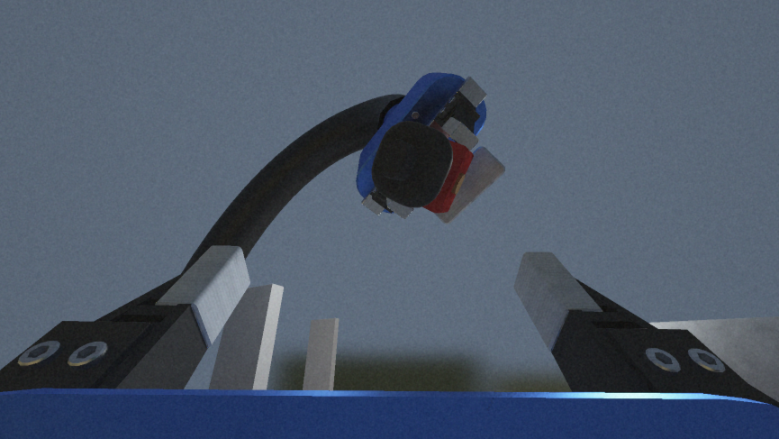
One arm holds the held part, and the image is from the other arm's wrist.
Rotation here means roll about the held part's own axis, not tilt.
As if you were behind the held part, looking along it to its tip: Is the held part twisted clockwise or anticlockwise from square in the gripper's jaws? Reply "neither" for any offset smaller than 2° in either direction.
Clockwise

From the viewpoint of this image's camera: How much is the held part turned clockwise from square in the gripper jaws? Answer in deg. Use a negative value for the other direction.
-20

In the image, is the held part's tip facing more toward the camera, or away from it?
Toward

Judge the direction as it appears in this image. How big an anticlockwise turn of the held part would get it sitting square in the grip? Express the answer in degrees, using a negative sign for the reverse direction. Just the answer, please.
-20
